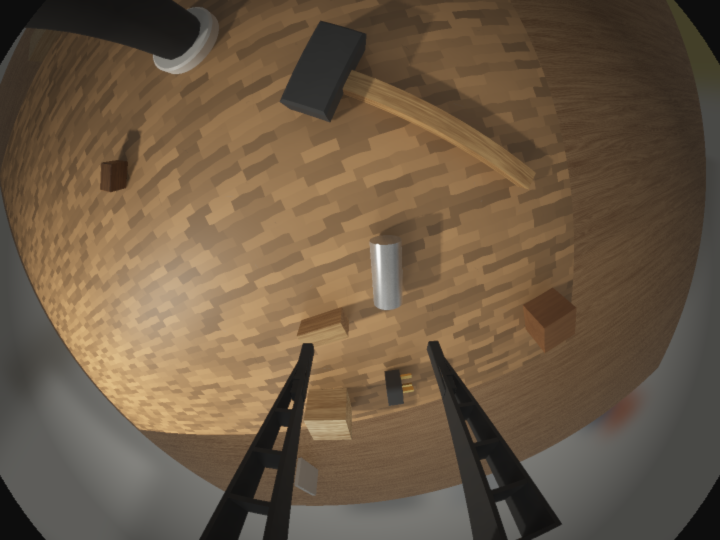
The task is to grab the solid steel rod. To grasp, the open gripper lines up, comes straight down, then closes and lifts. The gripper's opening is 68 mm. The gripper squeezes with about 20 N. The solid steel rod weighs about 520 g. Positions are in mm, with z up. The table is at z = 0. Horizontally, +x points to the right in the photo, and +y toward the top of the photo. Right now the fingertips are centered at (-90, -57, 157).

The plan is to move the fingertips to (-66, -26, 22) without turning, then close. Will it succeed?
No.
